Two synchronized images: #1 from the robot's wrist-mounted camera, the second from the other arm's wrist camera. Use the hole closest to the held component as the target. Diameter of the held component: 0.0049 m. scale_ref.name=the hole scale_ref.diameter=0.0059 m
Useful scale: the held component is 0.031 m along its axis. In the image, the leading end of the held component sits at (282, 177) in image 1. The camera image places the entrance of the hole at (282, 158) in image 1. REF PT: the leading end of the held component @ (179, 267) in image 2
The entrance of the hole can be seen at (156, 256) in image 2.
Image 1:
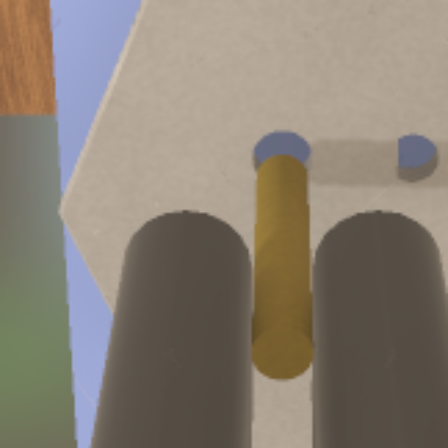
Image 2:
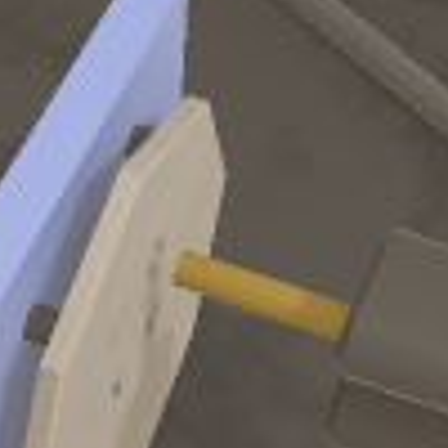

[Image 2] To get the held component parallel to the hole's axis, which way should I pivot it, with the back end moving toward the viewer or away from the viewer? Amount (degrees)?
0°
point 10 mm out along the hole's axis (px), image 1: (282, 204)
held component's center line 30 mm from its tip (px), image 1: (282, 344)
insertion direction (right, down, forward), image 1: [0.00, -0.41, 0.91]
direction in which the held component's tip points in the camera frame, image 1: [0.00, -0.42, 0.91]
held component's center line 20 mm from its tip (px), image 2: (322, 315)
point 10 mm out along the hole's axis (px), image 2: (226, 280)
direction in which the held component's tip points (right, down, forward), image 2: [-0.92, -0.28, 0.28]
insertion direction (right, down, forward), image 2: [-0.92, -0.27, 0.28]
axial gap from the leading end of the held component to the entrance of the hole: 0.35 cm
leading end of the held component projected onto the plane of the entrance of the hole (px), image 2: (155, 258)
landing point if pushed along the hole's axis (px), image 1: (282, 162)
